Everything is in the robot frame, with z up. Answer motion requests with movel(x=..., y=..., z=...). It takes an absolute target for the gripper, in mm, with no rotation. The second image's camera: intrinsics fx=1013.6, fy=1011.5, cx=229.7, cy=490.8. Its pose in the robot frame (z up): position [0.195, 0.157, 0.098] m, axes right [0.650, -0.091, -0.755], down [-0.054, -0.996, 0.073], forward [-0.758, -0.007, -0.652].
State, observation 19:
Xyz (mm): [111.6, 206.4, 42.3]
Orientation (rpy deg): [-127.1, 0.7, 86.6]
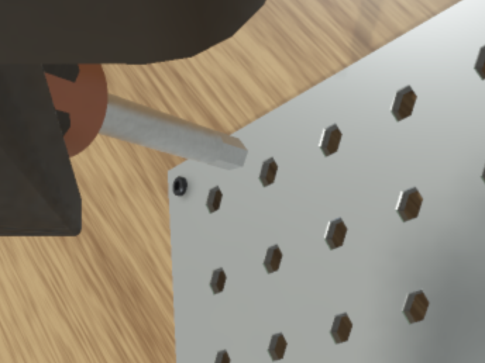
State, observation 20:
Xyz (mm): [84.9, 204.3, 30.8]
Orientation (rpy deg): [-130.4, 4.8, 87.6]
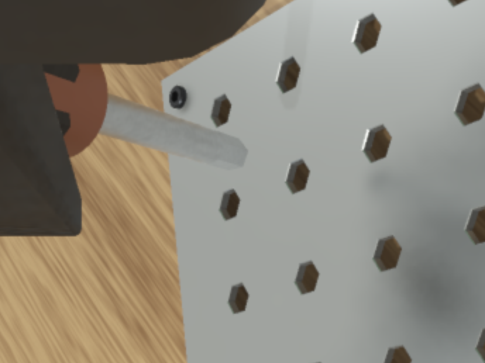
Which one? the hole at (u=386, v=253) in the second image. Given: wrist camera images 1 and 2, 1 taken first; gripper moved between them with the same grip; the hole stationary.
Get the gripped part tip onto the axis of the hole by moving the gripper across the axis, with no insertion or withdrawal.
movel(x=100.9, y=185.4, z=30.8)

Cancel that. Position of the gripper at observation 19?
[111.6, 206.4, 42.3]

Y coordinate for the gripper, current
204.3 mm
